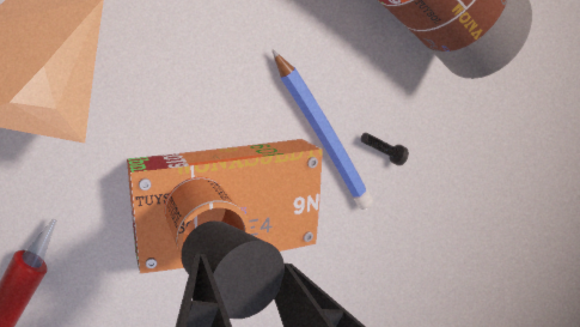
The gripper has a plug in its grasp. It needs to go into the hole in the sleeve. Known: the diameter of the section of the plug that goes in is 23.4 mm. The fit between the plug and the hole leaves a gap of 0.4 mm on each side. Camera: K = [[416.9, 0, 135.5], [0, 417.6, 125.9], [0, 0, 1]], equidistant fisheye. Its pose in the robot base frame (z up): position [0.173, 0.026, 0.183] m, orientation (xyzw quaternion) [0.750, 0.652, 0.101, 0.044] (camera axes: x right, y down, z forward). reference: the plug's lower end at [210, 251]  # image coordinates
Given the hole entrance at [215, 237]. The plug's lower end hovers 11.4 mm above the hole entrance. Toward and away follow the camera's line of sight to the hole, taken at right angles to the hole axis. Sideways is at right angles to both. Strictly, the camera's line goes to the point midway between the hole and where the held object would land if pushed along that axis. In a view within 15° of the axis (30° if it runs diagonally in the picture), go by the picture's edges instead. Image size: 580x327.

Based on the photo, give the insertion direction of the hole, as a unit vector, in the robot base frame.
[0.00, 0.00, -1.00]
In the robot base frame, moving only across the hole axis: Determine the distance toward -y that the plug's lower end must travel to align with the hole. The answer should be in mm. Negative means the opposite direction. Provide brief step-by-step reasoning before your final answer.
Move to the right ≈ 3.7 mm, along [-0.38, 0.93, 0.00]
Move further from the camera ≈ 3.3 mm, along [0.93, 0.38, 0.00]
y: 3.7 × 0.93 + 3.3 × 0.38 = 4.7 mm
Answer: -4.7
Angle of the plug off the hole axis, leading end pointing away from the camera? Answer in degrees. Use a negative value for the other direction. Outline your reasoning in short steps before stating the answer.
Leading end at [210, 251]
20 mm back along its center line: [238, 273]
If it were straight, that would be at [227, 281]
The difference has a component of 1.3 px nearer to the camera
At about 2.6 px/mm, that's 1.3 / 2.6 = 0.5 mm
Its tail end leans asin(0.5 / 20) = 1° that way, so its leading end points further from the camera
Answer: 1
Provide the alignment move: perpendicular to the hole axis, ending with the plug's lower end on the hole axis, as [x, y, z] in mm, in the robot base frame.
[1.6, 4.7, 0.0]
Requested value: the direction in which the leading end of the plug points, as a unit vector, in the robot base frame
[0.10, -0.18, -0.98]
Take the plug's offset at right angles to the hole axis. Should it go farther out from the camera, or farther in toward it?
Farther out from the camera, 3.3 mm.
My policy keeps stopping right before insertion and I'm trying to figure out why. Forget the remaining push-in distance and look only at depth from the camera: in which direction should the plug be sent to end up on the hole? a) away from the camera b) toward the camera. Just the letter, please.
a
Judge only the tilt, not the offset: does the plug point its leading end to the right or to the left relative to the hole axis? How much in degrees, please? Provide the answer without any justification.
left, 12°
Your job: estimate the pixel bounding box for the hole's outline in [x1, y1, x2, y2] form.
[183, 207, 245, 266]
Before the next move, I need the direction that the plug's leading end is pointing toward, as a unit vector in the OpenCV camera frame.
[-0.26, -0.07, 0.96]
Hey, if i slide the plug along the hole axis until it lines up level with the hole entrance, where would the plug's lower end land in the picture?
[202, 236]
